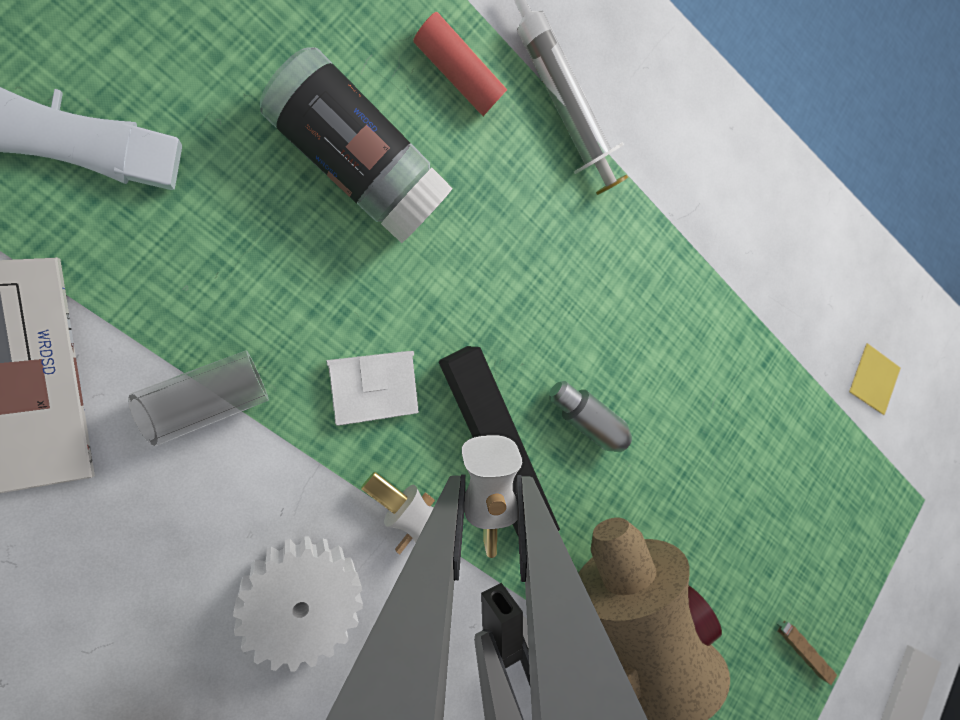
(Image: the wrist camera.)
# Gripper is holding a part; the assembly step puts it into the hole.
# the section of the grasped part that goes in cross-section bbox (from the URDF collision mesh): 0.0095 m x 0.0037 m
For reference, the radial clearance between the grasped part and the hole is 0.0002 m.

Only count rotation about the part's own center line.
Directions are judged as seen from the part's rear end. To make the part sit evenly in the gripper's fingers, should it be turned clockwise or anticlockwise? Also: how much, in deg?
Clockwise, 11°
